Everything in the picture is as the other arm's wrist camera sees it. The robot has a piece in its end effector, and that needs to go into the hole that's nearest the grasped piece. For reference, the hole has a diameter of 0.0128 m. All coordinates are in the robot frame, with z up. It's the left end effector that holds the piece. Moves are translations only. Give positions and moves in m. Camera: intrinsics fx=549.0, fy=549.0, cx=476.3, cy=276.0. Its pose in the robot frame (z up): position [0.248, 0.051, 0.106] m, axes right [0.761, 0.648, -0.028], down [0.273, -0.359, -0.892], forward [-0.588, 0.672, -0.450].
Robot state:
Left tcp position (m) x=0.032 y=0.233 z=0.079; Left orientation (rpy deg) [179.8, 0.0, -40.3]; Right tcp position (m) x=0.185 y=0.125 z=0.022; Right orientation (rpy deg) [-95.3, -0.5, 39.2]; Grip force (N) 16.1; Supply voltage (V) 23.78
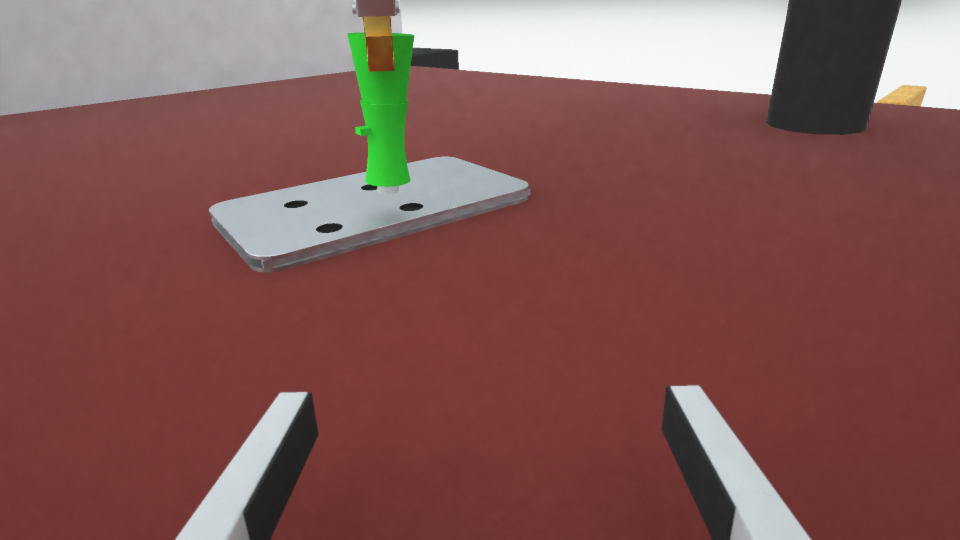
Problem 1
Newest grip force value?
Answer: 16.1 N
